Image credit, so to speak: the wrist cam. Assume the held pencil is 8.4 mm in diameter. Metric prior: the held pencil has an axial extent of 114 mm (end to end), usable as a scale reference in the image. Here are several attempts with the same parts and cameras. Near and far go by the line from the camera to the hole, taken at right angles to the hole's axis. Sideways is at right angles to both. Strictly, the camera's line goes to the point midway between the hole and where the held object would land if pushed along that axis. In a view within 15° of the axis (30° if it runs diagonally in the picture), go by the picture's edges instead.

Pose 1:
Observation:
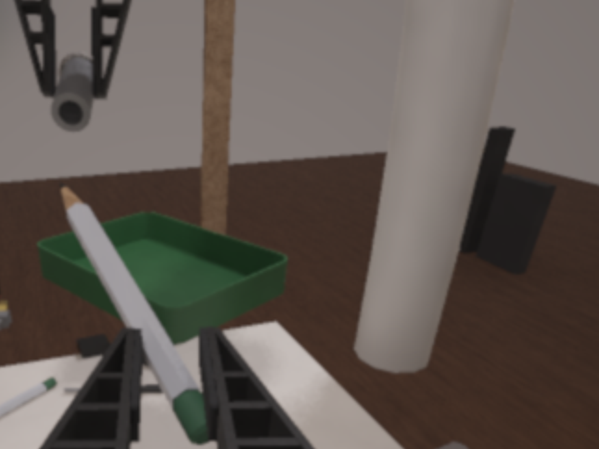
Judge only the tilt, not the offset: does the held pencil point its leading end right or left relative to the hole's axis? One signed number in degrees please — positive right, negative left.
-22
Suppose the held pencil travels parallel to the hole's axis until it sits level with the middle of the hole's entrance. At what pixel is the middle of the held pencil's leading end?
(72, 128)

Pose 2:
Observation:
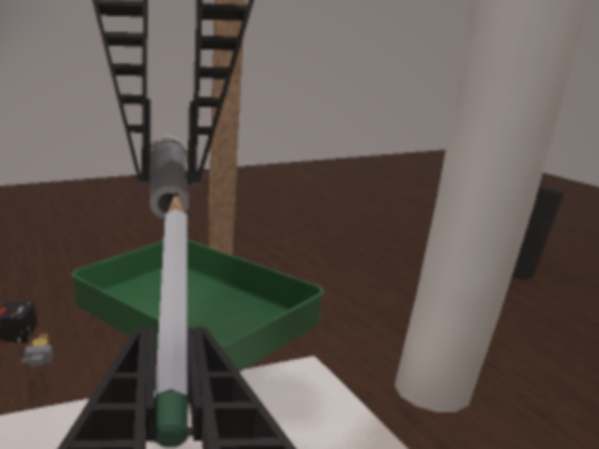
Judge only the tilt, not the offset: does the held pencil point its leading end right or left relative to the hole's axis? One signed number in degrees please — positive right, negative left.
+2
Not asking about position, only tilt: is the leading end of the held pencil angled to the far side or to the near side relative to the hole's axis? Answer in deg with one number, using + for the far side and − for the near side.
+5
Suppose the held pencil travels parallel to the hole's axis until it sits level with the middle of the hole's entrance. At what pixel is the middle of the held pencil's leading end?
(176, 177)

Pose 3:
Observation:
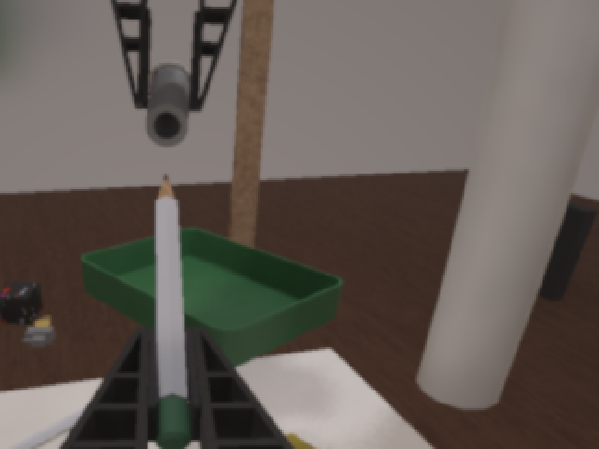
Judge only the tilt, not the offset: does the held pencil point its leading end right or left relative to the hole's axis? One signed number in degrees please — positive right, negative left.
-3
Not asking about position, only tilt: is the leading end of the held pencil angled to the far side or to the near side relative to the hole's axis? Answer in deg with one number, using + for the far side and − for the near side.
-1
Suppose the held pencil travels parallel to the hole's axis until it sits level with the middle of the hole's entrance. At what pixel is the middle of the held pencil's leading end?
(166, 160)

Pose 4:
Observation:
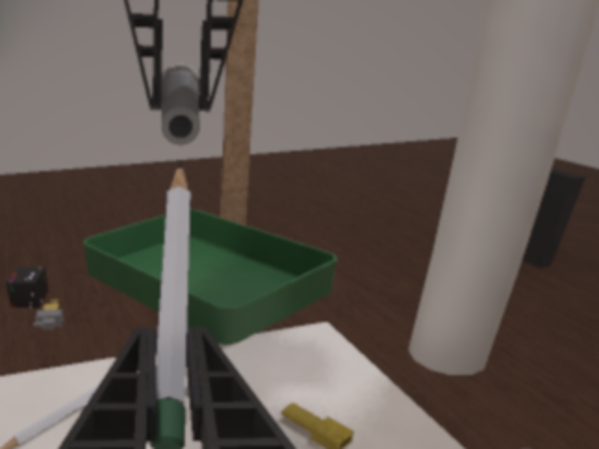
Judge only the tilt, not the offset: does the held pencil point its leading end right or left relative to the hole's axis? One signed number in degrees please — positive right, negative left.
+2
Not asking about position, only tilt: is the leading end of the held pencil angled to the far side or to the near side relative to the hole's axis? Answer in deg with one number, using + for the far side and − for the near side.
-2
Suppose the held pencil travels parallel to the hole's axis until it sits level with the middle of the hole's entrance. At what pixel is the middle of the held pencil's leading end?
(179, 122)

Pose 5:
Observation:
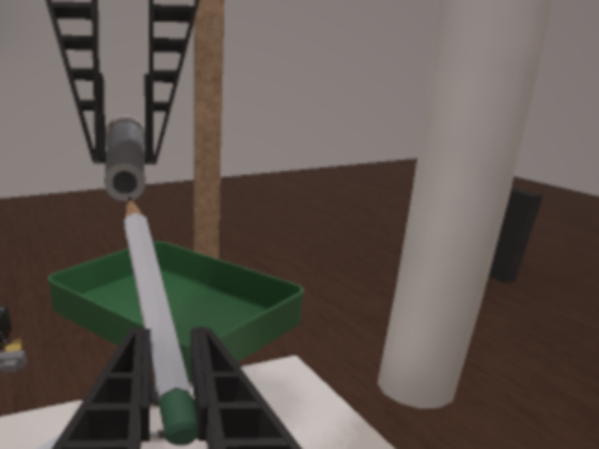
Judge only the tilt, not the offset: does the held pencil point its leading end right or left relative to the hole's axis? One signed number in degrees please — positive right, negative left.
-6
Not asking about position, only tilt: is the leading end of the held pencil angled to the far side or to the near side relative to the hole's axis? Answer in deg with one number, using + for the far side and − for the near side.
+5
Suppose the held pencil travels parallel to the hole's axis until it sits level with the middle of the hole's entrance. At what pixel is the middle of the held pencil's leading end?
(129, 186)
